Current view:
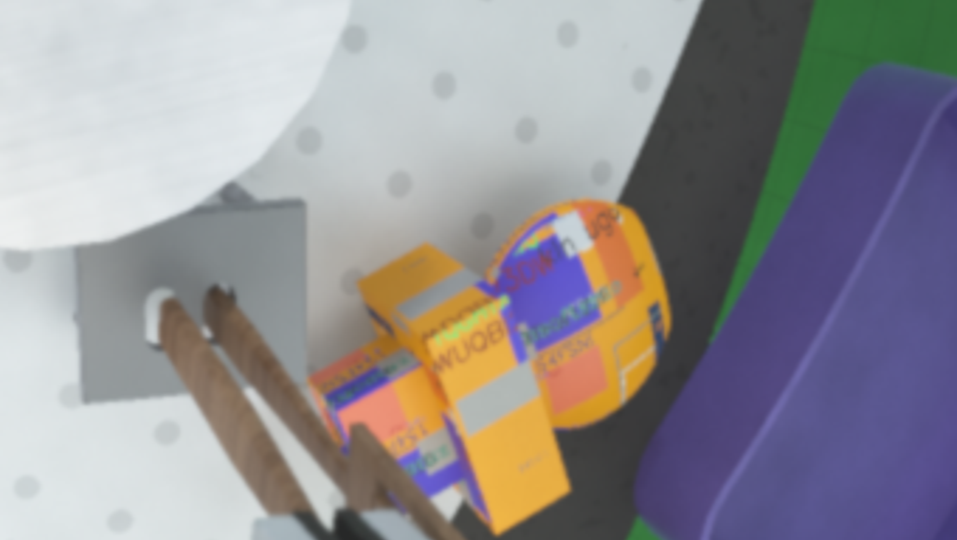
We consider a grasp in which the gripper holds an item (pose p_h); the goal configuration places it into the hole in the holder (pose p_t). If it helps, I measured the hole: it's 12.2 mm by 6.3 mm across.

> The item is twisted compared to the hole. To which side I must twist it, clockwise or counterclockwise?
Counterclockwise

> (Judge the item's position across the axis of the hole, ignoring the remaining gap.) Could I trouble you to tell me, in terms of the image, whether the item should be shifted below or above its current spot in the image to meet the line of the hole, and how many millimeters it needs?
Below, 1.8 mm

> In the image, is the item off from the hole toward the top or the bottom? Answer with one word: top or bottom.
top
